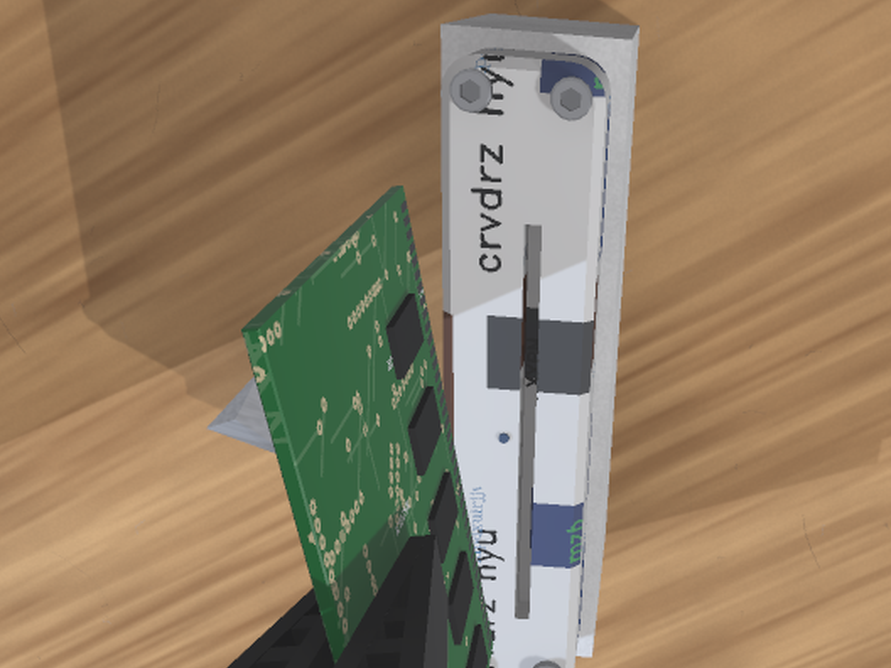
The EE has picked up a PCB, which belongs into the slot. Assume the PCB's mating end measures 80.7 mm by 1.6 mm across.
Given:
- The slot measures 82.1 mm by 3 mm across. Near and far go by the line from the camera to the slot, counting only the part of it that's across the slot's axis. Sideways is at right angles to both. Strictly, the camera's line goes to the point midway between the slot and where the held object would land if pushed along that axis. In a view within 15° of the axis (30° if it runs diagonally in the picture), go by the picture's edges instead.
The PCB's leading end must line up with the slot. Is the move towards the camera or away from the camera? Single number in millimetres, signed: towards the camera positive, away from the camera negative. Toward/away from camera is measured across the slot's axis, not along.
-8
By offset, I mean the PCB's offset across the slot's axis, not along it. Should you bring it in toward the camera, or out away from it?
Out away from it
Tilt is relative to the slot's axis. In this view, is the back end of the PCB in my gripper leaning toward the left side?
No
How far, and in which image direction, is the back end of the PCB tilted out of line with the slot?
2.7° to the right
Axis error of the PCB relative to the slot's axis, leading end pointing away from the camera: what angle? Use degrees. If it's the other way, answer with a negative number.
+1.1
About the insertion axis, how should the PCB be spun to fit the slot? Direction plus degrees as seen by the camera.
CW 9.8°
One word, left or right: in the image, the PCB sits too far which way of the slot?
left
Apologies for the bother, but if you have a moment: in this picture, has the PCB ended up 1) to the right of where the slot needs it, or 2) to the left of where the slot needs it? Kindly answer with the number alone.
2
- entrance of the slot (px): [527, 439]
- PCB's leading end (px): [448, 438]
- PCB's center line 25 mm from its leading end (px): [418, 520]
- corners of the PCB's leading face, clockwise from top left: [394, 198], [405, 197], [491, 634], [482, 635]
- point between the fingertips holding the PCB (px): [406, 570]
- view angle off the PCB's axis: 27.9°
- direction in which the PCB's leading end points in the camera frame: [-0.04, -0.39, 0.92]
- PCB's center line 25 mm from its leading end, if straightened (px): [409, 520]
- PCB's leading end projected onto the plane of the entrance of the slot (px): [476, 377]
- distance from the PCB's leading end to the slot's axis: 15 mm
